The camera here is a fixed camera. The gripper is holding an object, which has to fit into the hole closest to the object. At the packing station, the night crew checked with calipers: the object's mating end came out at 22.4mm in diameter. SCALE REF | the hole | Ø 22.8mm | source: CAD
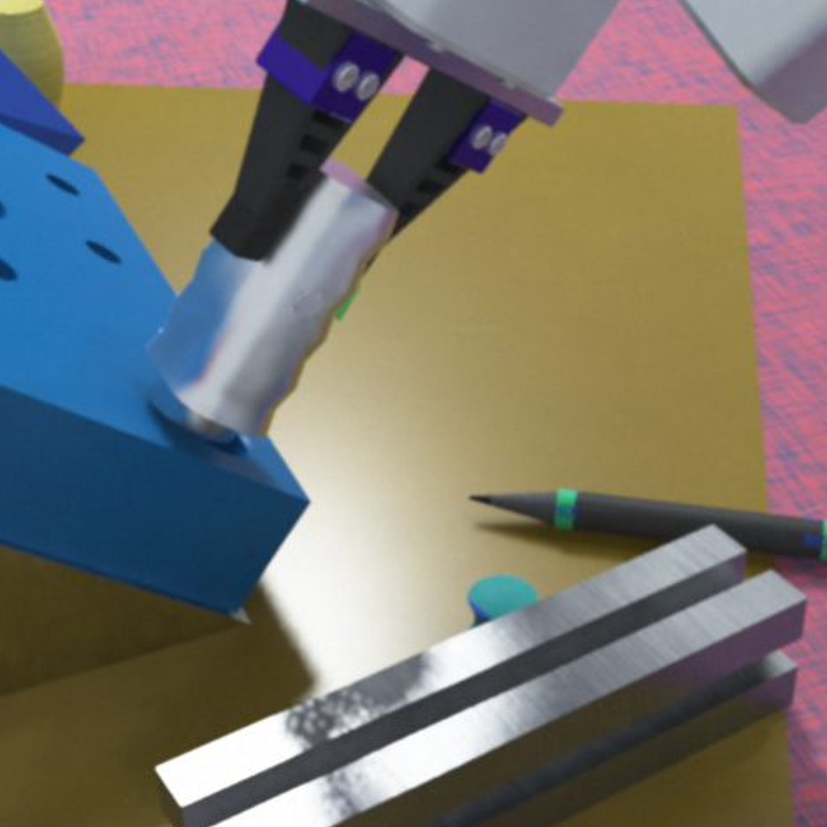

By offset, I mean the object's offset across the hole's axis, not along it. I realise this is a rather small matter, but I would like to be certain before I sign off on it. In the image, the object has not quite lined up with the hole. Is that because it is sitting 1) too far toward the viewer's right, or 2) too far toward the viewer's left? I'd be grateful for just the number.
2
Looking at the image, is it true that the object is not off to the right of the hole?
Yes
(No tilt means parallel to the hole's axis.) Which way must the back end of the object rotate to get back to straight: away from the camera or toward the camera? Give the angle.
Toward the camera, 2°
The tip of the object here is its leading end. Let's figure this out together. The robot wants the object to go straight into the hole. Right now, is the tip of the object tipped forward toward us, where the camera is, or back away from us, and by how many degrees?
Forward toward us, 2 degrees.
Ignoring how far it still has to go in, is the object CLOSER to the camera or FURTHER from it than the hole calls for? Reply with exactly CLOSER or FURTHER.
CLOSER
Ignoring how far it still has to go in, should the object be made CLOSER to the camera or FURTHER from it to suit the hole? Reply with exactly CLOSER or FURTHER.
FURTHER
